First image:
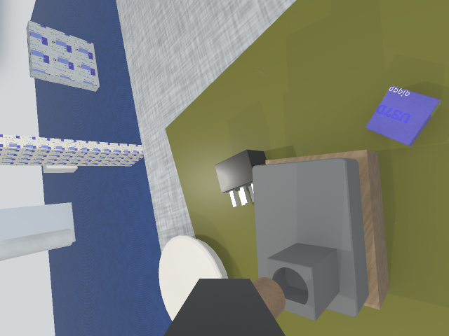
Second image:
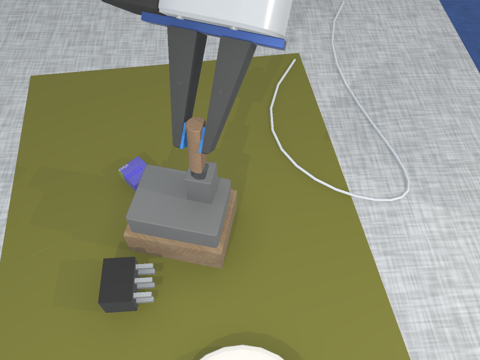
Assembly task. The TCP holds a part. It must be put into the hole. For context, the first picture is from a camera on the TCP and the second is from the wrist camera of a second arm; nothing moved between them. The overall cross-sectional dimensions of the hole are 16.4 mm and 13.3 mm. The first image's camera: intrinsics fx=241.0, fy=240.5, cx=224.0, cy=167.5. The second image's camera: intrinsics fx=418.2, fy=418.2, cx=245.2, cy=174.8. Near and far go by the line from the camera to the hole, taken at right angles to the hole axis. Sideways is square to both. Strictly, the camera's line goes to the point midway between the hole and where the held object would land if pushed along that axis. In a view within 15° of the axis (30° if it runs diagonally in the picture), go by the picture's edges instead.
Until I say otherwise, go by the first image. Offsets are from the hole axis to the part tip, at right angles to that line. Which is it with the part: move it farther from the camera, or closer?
Move it closer to the camera, 2.5 mm.

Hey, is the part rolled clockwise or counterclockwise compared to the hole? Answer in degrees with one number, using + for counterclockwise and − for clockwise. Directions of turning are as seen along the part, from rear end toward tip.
-4

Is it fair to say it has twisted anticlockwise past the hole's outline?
No

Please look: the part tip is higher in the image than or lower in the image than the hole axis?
Higher

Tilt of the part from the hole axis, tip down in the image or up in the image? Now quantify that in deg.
Up, 3 degrees
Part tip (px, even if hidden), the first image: [268, 295]
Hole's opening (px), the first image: [289, 287]
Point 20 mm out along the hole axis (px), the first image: [262, 308]
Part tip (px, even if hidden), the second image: [198, 166]
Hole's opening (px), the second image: [200, 170]
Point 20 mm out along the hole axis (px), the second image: [199, 155]
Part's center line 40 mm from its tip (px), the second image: [196, 128]
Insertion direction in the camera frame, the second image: [-0.04, 0.56, 0.83]
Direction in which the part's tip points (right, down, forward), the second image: [-0.06, 0.62, 0.78]
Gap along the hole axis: 10.7 mm
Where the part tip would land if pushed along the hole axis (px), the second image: [199, 174]
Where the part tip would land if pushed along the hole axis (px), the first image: [282, 285]

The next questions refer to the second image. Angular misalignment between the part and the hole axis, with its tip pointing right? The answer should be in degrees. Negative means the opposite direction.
-2

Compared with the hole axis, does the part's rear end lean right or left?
Right
